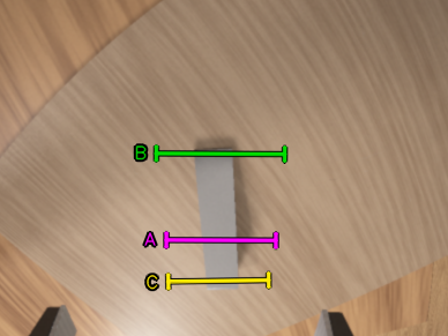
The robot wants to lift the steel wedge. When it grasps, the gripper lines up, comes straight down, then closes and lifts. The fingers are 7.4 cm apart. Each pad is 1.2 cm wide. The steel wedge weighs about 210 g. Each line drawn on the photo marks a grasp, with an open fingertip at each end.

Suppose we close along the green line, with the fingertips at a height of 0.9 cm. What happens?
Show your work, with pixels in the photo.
Open fingertips: (156, 153) and (284, 154)
Way in: clear.
Between the pads: nothing. They close 0.5 cm short of it.
Answer: The fingers miss it, and close on air.
